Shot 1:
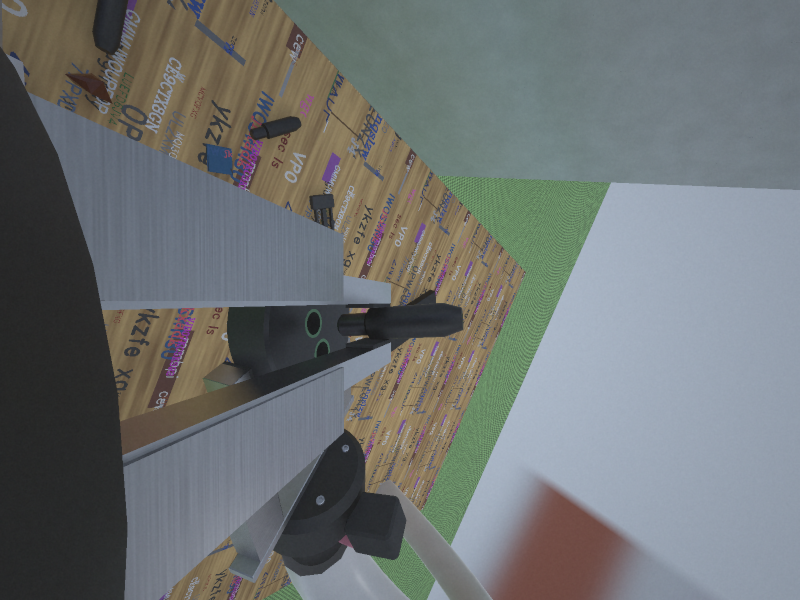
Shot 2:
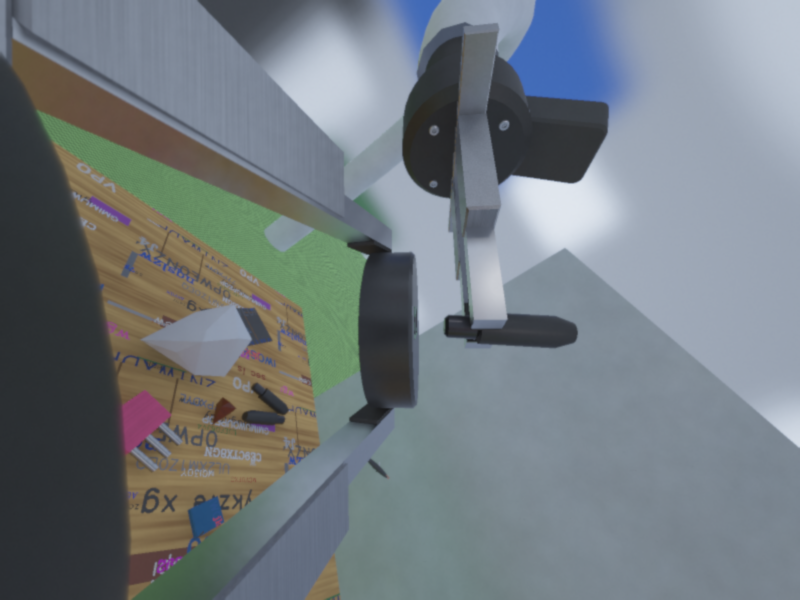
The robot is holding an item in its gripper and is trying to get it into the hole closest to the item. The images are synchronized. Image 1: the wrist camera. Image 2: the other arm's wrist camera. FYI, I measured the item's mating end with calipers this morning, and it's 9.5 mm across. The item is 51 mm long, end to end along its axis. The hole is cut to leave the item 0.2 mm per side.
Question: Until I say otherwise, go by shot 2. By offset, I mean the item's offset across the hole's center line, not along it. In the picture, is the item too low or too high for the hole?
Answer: It's too low in the picture.
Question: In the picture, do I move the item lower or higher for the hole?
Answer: Move it higher in the picture.
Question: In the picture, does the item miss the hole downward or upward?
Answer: It misses downward in the picture.
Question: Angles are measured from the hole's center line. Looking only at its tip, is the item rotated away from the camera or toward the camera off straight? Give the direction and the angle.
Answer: Toward the camera, 3°
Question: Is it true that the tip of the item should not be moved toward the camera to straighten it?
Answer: Yes
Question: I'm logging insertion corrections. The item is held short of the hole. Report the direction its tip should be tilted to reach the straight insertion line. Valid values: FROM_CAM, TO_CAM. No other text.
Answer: FROM_CAM
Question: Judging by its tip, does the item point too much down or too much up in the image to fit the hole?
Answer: up
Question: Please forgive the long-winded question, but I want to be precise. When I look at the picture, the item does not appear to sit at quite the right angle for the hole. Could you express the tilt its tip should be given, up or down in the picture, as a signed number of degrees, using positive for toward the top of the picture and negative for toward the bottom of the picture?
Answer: -4°
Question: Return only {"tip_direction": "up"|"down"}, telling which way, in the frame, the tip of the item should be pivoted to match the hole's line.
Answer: {"tip_direction": "down"}
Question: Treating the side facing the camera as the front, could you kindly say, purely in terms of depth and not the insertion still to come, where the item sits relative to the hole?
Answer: In front of it
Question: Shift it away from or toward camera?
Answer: Away
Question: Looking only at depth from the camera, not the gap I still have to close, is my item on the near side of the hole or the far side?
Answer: It's on the near side.
